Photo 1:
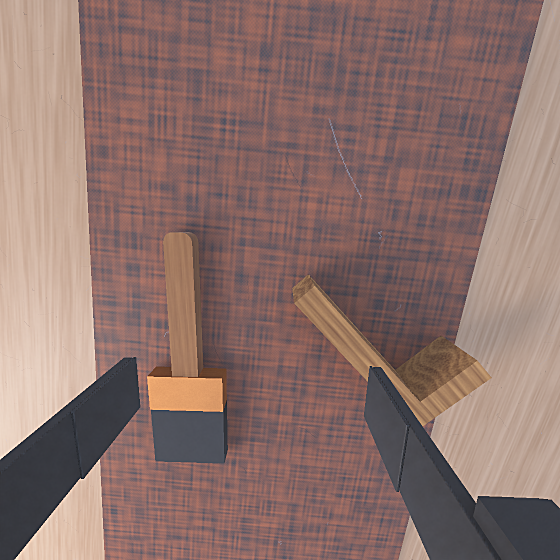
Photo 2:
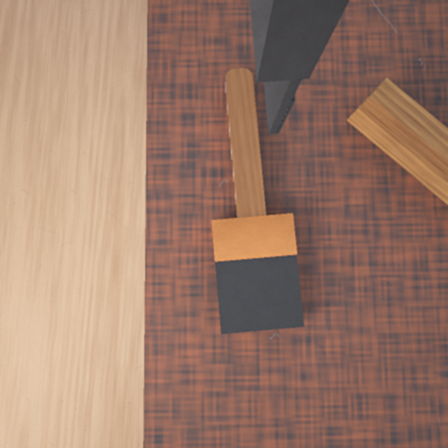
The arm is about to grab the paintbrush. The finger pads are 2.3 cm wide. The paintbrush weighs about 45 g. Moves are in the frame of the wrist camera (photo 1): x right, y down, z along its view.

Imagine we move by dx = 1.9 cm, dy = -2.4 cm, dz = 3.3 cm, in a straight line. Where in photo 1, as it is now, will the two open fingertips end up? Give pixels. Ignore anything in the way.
(208, 312) and (380, 318)

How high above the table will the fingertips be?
4.1 cm

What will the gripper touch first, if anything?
Nothing

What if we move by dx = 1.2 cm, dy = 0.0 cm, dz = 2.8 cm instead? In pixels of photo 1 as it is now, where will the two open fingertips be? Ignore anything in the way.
(192, 360) and (371, 367)

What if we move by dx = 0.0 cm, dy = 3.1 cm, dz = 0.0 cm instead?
(138, 459) and (366, 468)

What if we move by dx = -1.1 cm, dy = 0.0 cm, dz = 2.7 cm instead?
(146, 361) and (327, 368)
